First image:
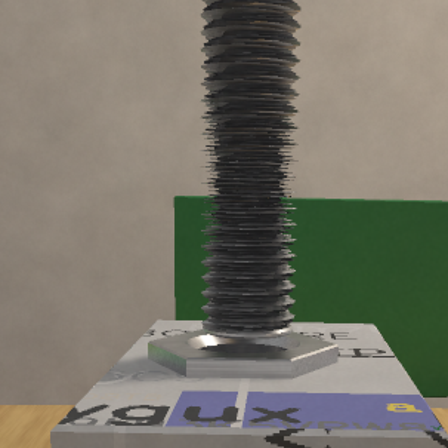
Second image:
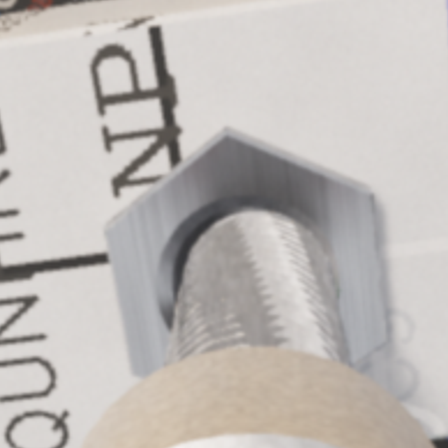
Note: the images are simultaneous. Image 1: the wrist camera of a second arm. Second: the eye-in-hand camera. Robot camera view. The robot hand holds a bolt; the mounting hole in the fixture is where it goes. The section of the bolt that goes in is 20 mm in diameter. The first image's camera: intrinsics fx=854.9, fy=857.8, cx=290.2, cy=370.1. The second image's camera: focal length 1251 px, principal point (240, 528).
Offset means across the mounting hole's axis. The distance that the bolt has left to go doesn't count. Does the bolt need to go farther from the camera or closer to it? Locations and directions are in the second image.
Farther from the camera, by 1 mm.

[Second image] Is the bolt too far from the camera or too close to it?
Too close to the camera, by 1 mm.

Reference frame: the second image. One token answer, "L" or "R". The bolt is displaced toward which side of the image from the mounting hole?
R

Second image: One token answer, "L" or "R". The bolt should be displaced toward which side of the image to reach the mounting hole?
L
